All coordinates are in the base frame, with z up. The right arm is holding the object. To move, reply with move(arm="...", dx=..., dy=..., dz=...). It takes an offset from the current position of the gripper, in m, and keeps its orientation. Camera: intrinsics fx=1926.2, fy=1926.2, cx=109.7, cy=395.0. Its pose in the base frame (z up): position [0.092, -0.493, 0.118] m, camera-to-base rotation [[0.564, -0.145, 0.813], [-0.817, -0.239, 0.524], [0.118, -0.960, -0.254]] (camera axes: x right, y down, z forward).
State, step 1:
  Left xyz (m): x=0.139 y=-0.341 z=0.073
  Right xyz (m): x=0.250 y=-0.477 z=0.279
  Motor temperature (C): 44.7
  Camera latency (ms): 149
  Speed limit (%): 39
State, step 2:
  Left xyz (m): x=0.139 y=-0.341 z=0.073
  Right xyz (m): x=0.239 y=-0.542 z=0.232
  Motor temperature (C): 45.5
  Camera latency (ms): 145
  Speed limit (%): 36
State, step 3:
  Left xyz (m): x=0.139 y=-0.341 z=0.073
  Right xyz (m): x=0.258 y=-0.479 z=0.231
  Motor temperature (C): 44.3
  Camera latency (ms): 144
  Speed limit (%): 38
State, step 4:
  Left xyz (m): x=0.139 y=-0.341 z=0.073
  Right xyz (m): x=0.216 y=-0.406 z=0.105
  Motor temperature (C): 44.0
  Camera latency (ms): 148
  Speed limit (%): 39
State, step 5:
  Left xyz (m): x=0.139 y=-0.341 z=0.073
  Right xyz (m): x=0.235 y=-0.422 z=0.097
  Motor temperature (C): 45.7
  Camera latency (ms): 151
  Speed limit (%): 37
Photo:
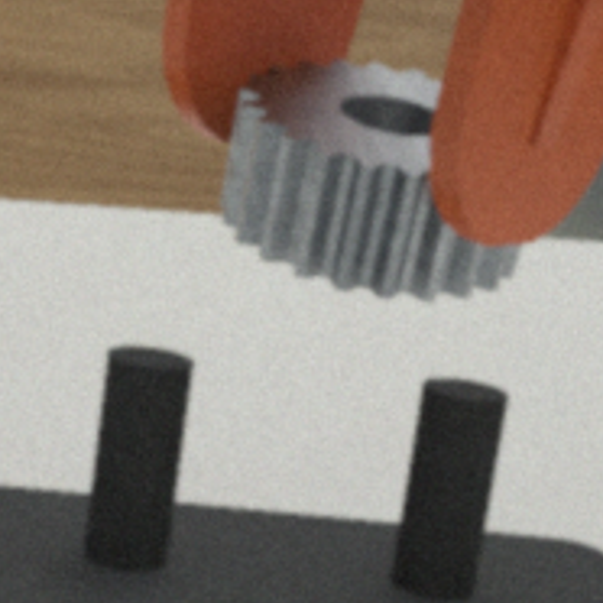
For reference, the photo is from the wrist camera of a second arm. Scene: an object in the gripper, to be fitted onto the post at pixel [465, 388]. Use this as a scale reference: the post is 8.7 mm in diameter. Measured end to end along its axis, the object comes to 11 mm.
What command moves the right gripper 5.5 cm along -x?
move(arm="right", dx=-0.055, dy=0.000, dz=0.000)
